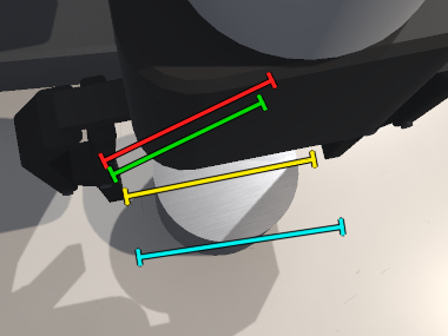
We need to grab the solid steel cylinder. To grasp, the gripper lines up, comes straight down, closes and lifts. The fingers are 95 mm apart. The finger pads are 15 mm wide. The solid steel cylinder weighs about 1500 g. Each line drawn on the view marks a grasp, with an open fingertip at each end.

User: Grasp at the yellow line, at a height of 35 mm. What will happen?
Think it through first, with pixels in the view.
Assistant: Open fingertips: (126, 196) and (313, 159)
Way in: clear.
The fingers overlap it by 21 mm from their tips.
Width at the pads: 66 mm
Once gripped, the pads press on it head-on.
Weight: about 1500 g
Center of mass: (220, 183), 1 mm horizontally from the middle of where it's gripped
The pads can hold that.
Answer: It's held firmly, and lifts cleanly.
